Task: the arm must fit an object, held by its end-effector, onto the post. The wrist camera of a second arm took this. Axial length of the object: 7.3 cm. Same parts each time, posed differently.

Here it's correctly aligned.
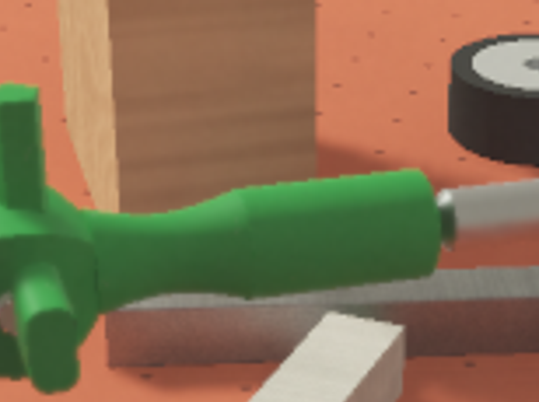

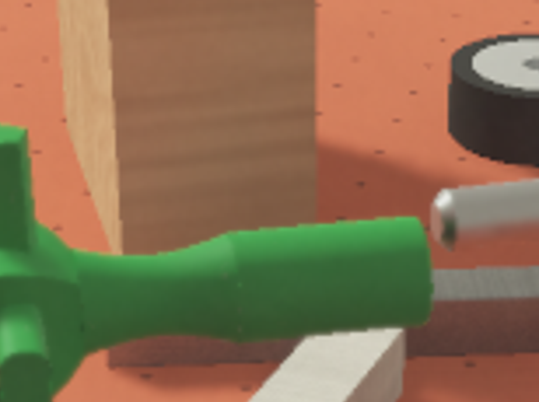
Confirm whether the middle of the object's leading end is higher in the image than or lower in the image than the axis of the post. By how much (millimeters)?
Lower, 4.2 mm

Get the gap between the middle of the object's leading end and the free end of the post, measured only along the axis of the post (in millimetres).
2.5 mm

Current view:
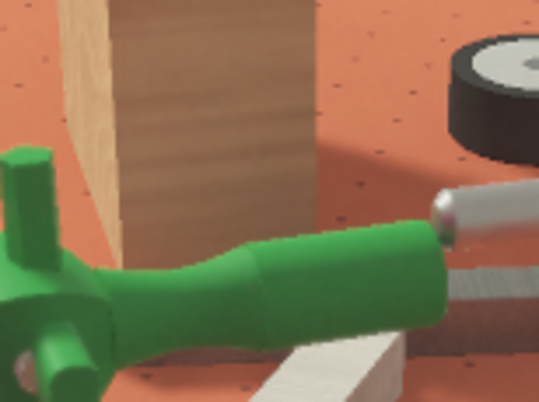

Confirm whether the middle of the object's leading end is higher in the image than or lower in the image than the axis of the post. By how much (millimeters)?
Lower, 4.5 mm

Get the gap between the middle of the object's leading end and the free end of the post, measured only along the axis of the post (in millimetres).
0.3 mm
